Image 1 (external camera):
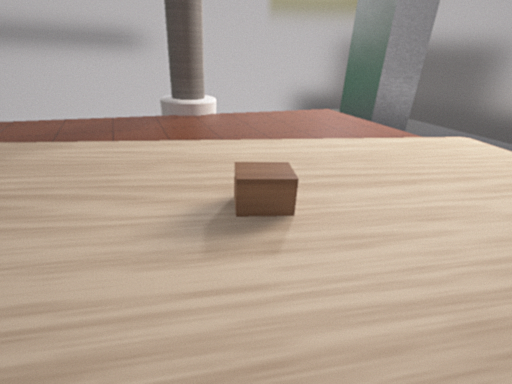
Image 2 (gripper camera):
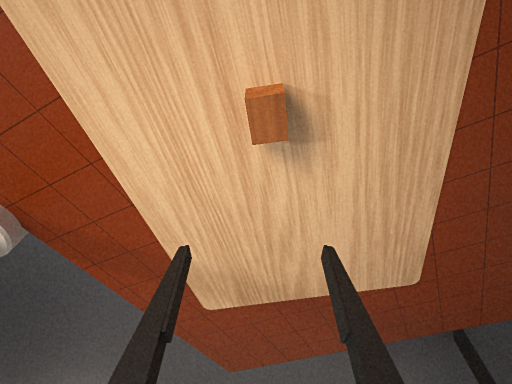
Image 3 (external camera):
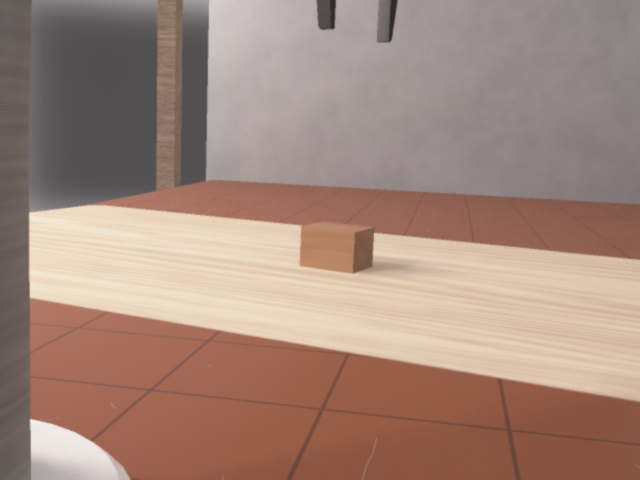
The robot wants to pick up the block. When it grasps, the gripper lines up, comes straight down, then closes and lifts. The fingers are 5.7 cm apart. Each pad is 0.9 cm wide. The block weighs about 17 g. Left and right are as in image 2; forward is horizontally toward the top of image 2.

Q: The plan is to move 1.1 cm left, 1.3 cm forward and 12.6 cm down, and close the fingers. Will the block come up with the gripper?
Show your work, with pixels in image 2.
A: Open fingertips: [206, 114] and [278, 115]
Their height above the table: 1.4 cm
Way in: a finger hits the block at [281, 115].
Answer: No

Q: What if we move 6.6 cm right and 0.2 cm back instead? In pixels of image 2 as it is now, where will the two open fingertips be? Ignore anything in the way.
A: [342, 254] and [472, 254]

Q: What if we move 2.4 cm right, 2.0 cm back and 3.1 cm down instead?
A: [248, 231] and [347, 231]

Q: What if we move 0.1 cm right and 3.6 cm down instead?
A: [204, 199] and [309, 199]

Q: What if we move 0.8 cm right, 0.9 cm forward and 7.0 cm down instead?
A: [223, 154] and [314, 154]

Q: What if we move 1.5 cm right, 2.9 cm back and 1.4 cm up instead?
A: [225, 317] and [350, 317]

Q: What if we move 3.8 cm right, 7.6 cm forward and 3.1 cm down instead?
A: [282, 40] and [443, 40]

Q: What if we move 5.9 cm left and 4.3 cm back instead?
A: [92, 304] and [198, 304]

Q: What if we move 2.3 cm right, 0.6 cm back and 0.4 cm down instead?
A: [244, 254] and [368, 254]
